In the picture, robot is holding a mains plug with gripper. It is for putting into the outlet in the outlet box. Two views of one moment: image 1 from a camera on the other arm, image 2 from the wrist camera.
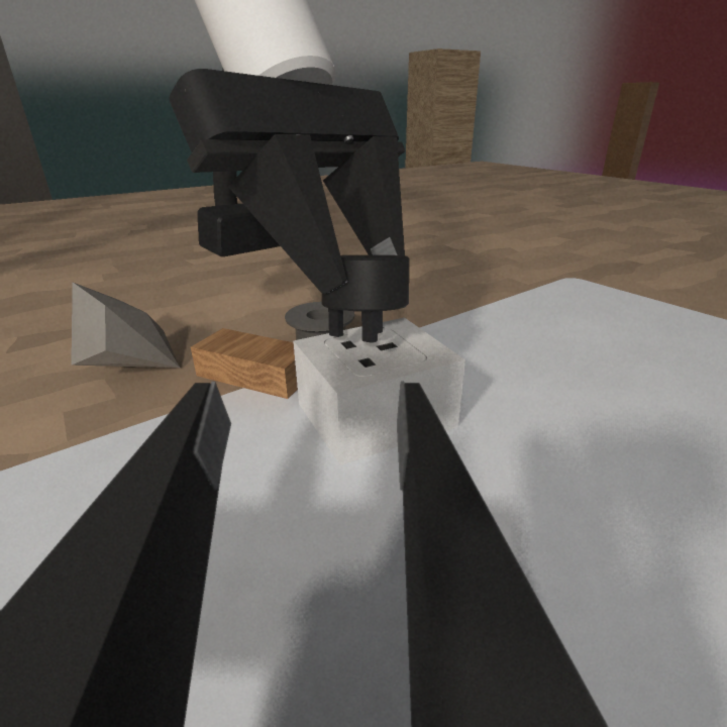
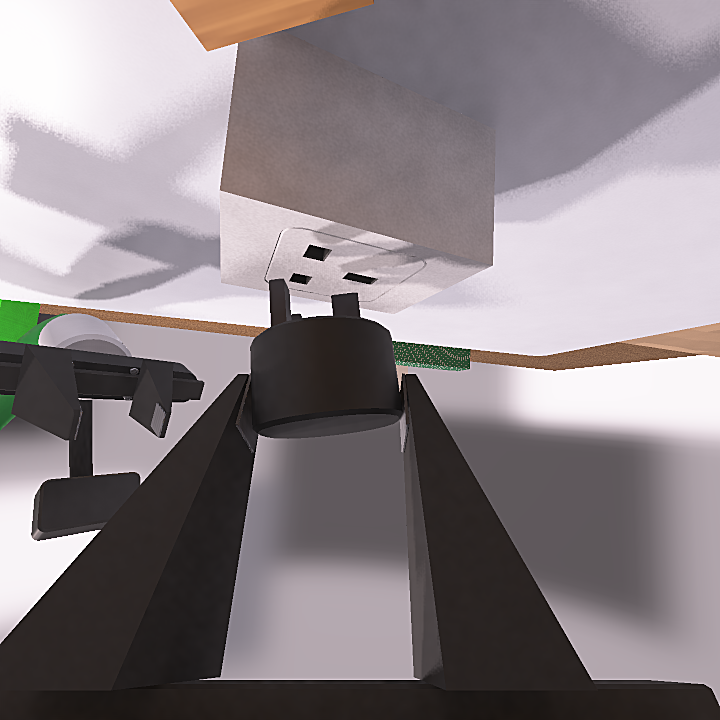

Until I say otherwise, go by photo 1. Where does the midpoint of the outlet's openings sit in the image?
[373, 349]

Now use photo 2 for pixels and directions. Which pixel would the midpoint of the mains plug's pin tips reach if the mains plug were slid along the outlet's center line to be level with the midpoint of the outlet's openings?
[322, 270]

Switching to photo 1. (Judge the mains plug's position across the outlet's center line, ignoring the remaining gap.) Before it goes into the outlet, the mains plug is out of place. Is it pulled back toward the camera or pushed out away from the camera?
Pulled back

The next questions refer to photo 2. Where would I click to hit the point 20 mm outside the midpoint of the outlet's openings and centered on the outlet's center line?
[333, 336]

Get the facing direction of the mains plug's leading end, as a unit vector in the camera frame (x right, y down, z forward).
[-0.12, -0.95, 0.28]

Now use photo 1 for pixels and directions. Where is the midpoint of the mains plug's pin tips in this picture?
[365, 335]

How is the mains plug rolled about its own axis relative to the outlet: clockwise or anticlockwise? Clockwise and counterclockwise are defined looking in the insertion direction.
Anticlockwise

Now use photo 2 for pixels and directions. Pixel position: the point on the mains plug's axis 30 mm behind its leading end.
[328, 395]

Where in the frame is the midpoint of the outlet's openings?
[337, 273]

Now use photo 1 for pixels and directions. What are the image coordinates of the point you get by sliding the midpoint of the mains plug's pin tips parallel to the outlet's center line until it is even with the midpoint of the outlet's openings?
[365, 351]

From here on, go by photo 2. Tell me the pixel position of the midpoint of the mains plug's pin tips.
[320, 298]

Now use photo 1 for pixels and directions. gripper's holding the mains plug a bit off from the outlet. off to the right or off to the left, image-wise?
to the left

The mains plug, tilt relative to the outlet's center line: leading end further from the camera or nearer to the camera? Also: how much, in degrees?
Nearer, 14°

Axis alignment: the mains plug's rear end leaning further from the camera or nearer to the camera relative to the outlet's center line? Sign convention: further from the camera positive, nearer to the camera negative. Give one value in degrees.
+14

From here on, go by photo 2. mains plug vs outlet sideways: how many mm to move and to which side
5 mm, right

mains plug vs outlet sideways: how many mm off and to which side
5 mm, left

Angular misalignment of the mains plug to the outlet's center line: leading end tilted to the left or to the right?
Left

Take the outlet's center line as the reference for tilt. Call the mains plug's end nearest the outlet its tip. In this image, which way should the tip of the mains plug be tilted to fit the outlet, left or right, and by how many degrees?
Right, 9 degrees
